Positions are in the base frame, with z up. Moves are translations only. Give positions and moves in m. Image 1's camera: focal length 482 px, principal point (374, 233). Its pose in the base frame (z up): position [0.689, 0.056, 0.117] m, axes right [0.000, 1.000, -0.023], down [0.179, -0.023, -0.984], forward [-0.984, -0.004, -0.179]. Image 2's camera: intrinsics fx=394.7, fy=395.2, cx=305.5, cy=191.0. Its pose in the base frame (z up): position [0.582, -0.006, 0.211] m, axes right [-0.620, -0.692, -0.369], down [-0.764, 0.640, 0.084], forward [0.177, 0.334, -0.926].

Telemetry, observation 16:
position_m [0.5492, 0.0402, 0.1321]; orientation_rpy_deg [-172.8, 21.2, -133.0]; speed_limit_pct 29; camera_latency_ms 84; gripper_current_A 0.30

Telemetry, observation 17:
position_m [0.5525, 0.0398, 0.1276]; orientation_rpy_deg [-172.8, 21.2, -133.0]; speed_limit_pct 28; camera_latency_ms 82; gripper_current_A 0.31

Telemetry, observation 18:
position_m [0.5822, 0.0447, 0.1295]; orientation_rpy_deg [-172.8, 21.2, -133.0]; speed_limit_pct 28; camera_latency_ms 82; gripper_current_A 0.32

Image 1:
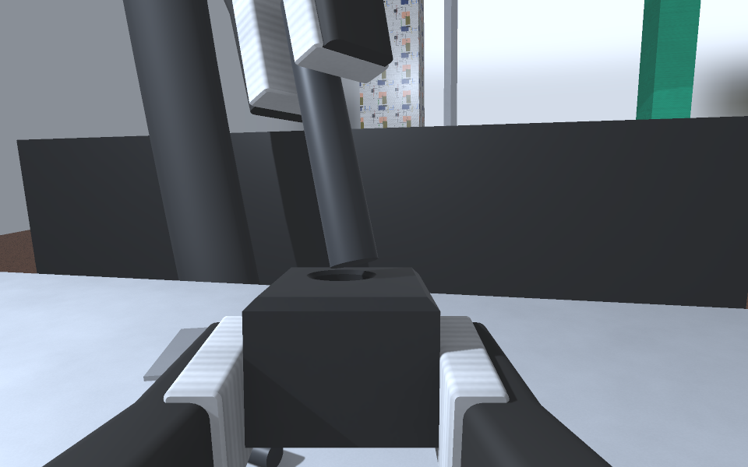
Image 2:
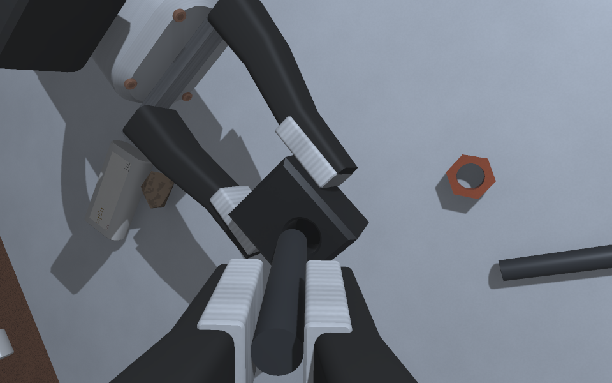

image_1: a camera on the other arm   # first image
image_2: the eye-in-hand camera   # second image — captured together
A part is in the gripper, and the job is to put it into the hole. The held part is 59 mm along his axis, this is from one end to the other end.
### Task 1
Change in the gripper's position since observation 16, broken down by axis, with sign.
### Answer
[0.0330, 0.0045, -0.0026]
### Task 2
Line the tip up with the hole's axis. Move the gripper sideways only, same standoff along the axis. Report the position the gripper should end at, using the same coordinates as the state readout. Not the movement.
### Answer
[0.5816, 0.0421, 0.1295]
